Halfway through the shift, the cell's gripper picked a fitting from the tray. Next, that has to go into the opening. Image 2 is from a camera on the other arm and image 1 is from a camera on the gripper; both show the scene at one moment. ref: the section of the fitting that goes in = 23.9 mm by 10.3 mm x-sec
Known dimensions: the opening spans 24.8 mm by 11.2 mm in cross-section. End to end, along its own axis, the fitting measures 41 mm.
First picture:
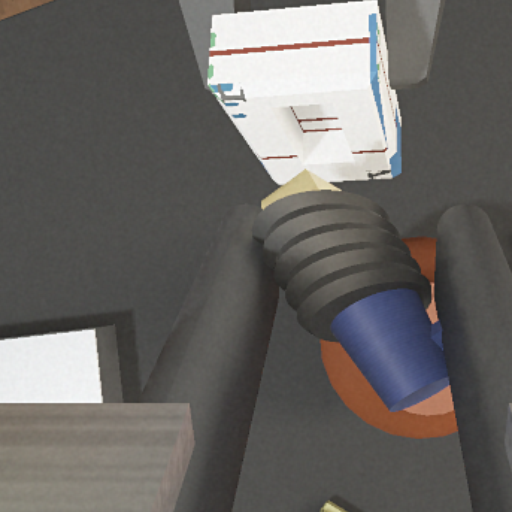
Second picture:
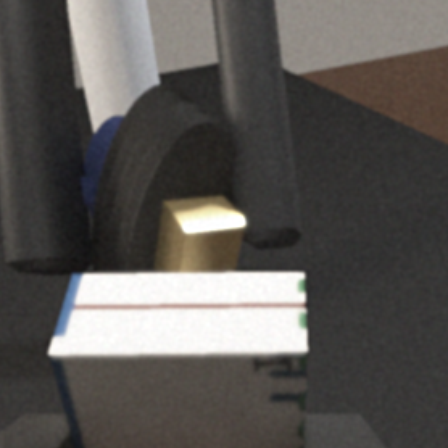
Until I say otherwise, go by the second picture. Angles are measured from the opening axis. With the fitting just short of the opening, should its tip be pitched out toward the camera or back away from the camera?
Back away from the camera

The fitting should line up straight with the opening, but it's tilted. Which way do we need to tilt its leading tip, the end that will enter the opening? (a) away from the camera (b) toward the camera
a

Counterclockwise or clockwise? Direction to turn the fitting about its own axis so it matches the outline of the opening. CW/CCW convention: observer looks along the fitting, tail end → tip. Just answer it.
clockwise

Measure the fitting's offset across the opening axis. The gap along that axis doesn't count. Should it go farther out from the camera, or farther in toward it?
Farther out from the camera, 1.7 mm.

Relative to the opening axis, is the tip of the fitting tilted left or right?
right

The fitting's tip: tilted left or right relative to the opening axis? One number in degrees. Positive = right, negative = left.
+29

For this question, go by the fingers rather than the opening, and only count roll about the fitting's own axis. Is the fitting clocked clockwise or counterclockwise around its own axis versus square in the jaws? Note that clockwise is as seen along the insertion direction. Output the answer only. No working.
counterclockwise
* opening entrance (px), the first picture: (316, 136)
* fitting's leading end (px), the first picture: (310, 199)
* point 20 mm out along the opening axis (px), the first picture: (313, 234)
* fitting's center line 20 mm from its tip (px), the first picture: (362, 288)
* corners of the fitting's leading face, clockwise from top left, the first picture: (261, 201), (305, 168), (352, 197), (314, 225)
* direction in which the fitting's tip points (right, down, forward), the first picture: [-0.49, -0.82, 0.30]
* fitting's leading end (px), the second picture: (205, 290)
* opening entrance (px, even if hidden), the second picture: (196, 360)
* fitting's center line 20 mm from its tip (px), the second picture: (155, 225)
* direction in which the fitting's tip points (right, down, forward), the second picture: [0.51, 0.53, -0.68]
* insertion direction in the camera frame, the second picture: [0.02, 0.63, -0.78]
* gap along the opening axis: 13.6 mm
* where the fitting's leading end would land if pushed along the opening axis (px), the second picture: (198, 353)
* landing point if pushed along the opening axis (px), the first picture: (312, 133)
